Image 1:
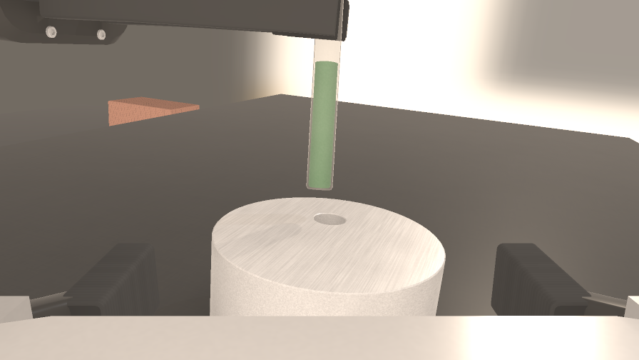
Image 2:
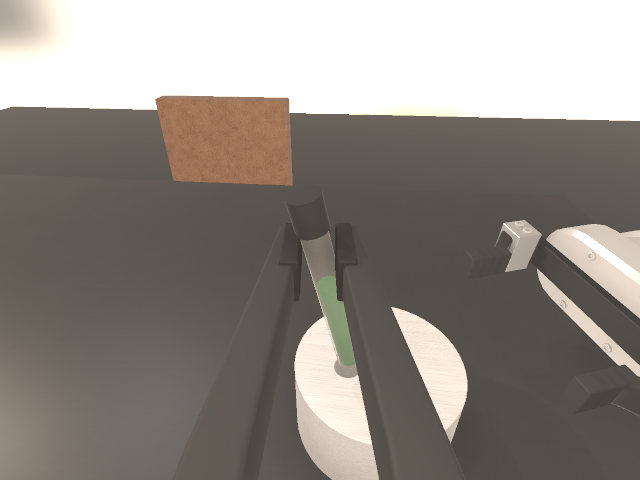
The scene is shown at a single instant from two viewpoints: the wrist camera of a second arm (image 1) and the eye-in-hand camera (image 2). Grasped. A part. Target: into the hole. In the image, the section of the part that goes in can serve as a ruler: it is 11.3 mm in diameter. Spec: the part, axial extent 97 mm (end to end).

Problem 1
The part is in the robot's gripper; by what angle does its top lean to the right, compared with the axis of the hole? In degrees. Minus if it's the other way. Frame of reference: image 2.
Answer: -12

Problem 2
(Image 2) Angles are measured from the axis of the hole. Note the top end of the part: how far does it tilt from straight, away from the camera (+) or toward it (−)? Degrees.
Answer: -6°

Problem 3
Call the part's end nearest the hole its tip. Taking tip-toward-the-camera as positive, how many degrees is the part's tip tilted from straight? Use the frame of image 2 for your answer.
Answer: -6 degrees

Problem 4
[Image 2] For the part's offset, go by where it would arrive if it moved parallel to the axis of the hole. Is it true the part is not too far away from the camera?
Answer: Yes

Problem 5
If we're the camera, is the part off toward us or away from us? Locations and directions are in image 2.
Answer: toward us
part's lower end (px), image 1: x=319, y=189
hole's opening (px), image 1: x=329, y=218
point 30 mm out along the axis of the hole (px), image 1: x=336, y=151
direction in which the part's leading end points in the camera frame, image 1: [-0.06, 1.00, 0.06]
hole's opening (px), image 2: x=347, y=366
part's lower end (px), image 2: x=349, y=359
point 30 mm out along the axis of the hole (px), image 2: x=350, y=326
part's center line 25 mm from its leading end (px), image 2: x=340, y=327
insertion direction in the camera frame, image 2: [0.00, 0.85, 0.53]
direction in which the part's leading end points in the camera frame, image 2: [0.21, 0.78, 0.58]
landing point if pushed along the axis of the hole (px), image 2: x=348, y=375
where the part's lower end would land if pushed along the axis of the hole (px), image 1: x=316, y=216

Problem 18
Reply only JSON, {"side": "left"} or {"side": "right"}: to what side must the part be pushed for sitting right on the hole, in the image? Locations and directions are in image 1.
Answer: {"side": "right"}

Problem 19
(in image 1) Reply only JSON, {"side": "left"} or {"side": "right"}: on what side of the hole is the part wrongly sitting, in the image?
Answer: {"side": "left"}
